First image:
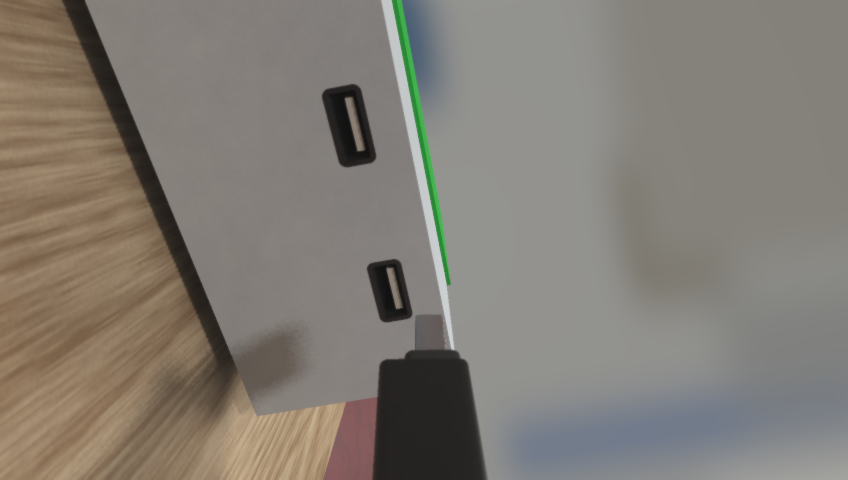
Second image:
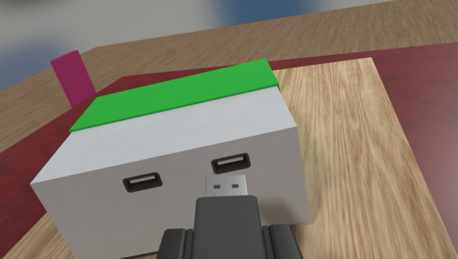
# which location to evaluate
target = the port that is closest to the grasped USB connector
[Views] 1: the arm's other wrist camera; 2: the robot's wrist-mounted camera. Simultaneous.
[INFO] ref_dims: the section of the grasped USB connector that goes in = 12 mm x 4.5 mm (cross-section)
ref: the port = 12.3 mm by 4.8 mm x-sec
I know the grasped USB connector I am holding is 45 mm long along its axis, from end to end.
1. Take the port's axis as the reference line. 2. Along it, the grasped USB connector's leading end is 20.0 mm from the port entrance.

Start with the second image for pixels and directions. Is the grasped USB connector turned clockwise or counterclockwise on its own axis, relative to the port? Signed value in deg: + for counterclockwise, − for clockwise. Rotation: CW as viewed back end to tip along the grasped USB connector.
-11

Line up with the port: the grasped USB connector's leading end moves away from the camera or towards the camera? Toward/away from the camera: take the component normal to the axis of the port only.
away

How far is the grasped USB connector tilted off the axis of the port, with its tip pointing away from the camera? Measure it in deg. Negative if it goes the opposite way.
0
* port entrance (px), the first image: (390, 291)
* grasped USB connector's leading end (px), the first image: (428, 343)
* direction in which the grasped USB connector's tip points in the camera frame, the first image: [-0.03, -0.46, 0.89]
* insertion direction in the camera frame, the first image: [-0.03, -0.47, 0.88]
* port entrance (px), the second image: (231, 163)
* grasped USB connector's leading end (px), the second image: (225, 181)
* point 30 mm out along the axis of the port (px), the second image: (235, 219)
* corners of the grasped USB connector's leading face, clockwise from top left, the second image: (206, 175), (245, 174), (245, 186), (206, 187)
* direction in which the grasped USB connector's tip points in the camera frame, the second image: [-0.03, -0.46, 0.89]
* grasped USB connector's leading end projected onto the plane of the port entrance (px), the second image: (224, 148)
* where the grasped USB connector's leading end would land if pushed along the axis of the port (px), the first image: (424, 281)
